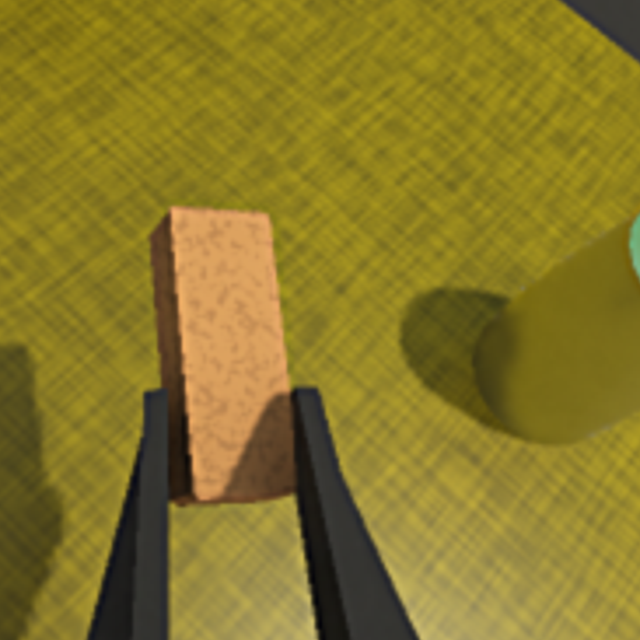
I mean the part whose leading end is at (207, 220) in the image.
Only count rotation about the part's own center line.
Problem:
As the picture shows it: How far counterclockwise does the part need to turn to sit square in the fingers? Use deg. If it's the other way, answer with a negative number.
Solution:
20
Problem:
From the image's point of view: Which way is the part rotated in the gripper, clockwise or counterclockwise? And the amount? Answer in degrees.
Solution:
clockwise, 20 degrees
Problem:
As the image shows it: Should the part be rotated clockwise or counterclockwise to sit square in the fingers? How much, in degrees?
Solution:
counterclockwise, 20 degrees
